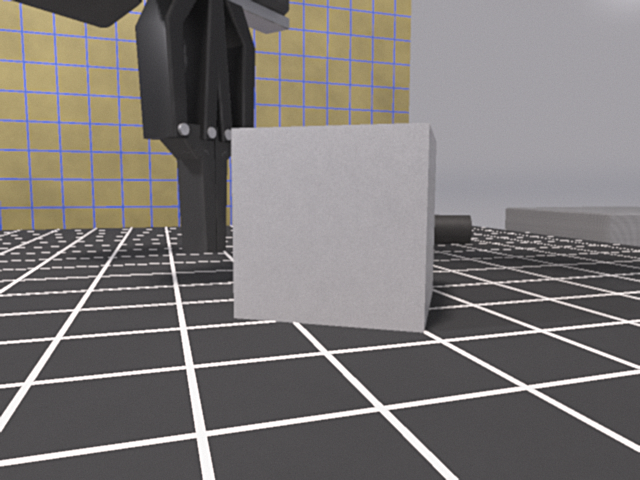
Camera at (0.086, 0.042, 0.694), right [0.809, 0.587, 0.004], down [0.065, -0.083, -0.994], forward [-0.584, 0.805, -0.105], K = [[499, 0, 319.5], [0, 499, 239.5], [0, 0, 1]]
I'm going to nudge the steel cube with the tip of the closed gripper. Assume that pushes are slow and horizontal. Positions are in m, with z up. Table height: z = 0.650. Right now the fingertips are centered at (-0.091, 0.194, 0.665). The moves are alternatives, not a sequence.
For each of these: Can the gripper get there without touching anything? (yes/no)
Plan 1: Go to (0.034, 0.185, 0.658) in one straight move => no
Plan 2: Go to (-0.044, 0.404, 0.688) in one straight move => yes
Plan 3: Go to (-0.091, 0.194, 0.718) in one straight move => yes
